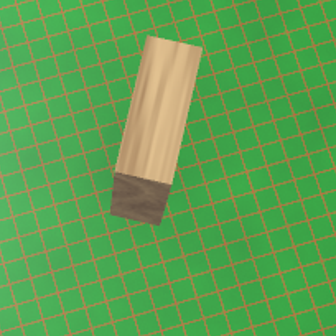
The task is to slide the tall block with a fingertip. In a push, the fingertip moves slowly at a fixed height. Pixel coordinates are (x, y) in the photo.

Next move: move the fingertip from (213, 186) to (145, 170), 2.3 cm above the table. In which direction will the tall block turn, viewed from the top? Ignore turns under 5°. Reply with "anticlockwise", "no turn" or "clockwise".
clockwise
